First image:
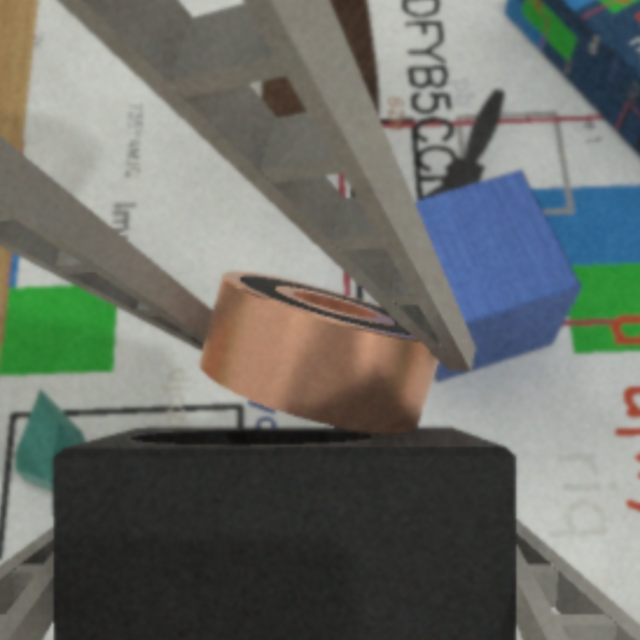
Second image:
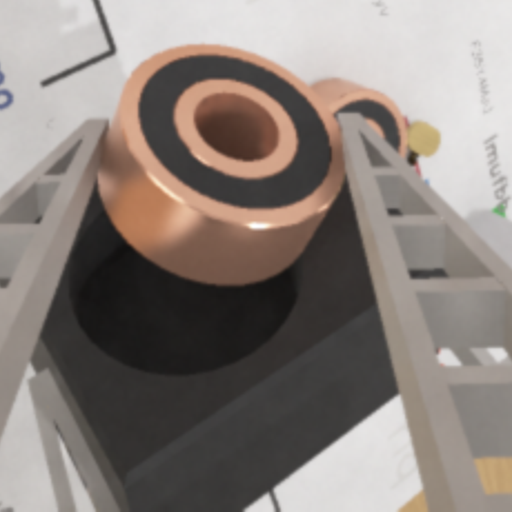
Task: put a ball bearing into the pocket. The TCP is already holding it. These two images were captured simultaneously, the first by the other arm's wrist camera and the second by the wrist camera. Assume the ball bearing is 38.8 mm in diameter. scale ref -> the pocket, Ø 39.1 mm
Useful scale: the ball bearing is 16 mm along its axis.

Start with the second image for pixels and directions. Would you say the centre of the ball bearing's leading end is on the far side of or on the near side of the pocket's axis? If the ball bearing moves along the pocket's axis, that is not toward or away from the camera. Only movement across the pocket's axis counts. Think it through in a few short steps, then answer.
The second image: leading end at [208, 185], pocket at [186, 265]
The first image: leading end at [309, 391], pocket at [252, 436]
Let g be the gap along the axis, d the offset away from the second image's camera, and s the offset to the right in the second image
s ≈ 5.1 mm
In the second image it looks 12.6 mm out along the axis: 0.59 g + 0.81 d - 0.02 s = 12.6
In the first image it looks 7.7 mm out along the axis: 1.0 g + 0.05 d - 0.03 s = 7.7
Solving: g = 7.3 mm, d = 10.3 mm
Final answer: far side

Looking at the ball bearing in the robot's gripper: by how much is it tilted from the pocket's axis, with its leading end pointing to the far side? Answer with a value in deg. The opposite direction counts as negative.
3

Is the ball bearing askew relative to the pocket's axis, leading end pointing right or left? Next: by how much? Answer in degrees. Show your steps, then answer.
Leading end at [208, 185]
10 mm back along its center line: [226, 147]
If it were straight, that would be at [205, 144]
The difference has a component of 20.6 px right
At about 6.05 px/mm, that's 20.6 / 6.05 = 3.4 mm
Its rear end leans asin(3.4 / 10) = 20° that way, so its leading end points left
Final answer: 20 degrees left
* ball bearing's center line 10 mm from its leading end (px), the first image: [326, 335]
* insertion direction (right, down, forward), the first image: [0.00, 1.00, 0.00]
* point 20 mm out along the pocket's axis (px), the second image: [177, 185]
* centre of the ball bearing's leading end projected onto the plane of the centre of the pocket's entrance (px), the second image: [211, 212]
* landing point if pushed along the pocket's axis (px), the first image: [310, 433]

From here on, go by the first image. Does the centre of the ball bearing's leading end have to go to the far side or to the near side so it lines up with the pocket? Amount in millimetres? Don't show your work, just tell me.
6.5 mm to the near side
